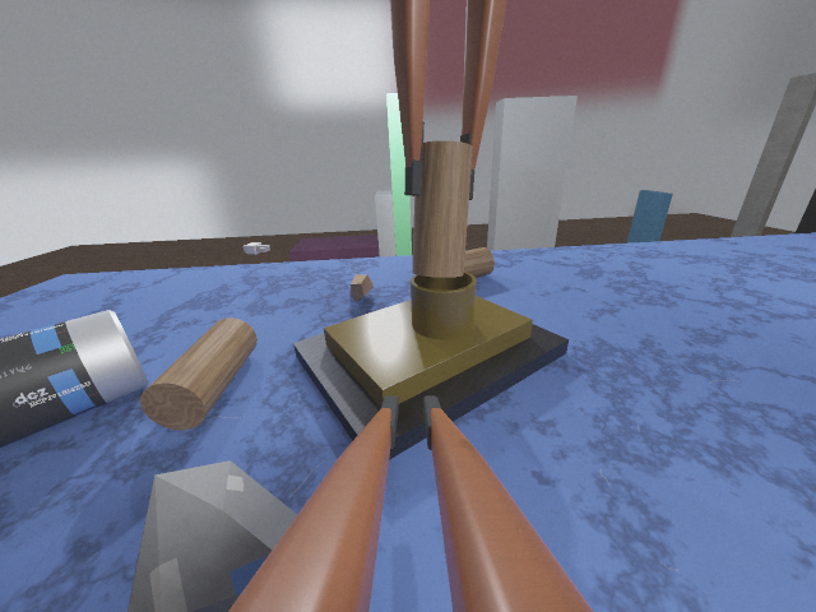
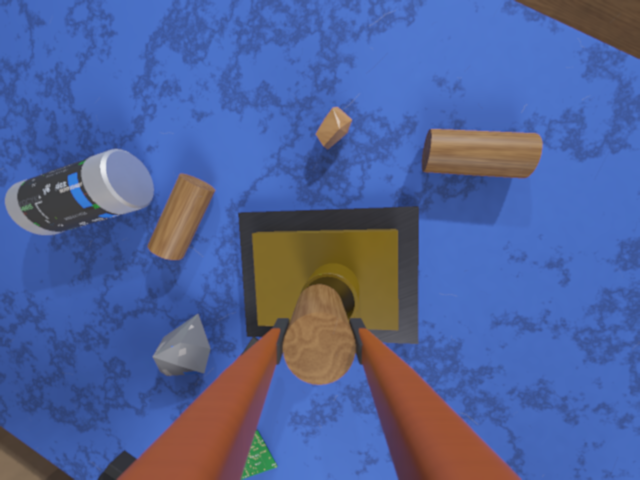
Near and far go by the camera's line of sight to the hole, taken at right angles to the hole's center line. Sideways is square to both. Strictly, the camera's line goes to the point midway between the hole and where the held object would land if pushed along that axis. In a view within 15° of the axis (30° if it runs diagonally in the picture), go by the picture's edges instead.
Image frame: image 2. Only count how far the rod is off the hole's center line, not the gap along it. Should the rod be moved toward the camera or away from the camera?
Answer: toward the camera
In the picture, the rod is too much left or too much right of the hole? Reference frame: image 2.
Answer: Too much left
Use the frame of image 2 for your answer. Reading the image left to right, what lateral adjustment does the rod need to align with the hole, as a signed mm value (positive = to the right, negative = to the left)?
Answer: +4 mm
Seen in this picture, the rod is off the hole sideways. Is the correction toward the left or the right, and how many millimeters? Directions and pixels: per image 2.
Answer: Toward the right, 4 mm
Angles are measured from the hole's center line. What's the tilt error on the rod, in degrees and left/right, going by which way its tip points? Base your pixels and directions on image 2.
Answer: 6° left
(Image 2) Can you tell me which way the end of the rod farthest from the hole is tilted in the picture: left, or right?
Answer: Right
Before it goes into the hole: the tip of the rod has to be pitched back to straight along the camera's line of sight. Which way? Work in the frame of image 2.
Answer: Toward the lens
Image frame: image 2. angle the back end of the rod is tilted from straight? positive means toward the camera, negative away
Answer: +10°
